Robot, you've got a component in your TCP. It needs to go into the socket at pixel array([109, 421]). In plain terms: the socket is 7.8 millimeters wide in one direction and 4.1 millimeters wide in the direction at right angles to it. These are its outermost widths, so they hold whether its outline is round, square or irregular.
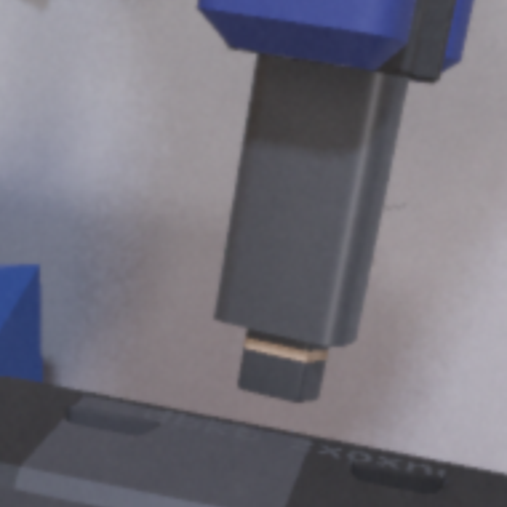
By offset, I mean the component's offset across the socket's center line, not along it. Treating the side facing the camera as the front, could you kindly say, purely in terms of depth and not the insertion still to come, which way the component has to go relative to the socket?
Toward the front
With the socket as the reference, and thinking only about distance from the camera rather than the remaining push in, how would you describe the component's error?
Further from the camera than the target
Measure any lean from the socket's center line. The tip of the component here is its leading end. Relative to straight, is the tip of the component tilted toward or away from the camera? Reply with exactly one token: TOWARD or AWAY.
TOWARD
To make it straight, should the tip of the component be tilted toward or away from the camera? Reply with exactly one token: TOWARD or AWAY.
AWAY
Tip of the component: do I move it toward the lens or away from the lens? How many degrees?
Away from the lens, 7°
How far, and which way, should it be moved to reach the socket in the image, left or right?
12.5 mm left
